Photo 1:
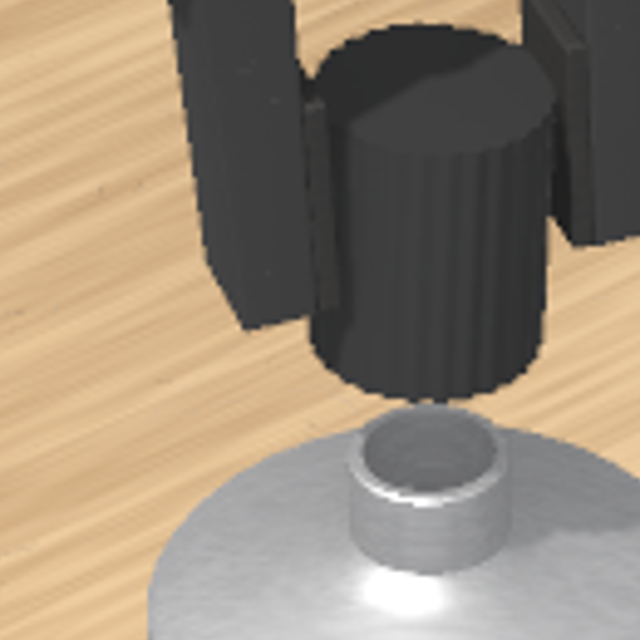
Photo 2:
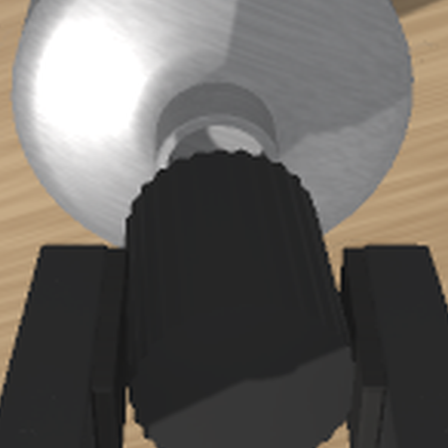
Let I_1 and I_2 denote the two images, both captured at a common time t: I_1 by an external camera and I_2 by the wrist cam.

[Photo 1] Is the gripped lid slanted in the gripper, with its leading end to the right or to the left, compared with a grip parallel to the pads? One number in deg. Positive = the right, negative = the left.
-4

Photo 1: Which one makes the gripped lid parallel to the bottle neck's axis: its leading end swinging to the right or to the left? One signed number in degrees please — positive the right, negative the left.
3

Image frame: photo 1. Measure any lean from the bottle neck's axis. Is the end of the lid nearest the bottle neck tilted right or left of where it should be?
left

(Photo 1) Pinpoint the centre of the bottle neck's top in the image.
(429,451)

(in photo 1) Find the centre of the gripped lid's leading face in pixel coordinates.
(425,333)

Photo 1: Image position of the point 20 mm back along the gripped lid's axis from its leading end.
(430,182)

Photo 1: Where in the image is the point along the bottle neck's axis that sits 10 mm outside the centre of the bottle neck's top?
(427,379)

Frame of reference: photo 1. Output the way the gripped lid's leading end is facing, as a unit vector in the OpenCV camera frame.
[-0.08, 0.79, 0.61]

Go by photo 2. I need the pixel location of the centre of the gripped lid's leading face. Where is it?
(221,232)

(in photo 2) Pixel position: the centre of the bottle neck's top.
(217,171)

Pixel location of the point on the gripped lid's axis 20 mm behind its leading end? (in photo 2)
(235,327)

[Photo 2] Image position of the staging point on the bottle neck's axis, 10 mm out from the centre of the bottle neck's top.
(220,208)

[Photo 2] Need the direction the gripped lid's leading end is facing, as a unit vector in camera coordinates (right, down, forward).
[-0.08, -0.60, 0.80]

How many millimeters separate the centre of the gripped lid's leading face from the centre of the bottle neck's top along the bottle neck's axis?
16.1 mm

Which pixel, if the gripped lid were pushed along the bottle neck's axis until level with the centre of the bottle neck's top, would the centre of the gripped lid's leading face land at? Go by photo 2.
(217,169)

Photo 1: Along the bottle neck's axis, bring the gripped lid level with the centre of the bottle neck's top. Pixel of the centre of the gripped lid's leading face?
(428,449)

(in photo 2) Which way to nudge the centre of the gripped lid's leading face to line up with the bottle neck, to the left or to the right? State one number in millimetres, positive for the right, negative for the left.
0.0
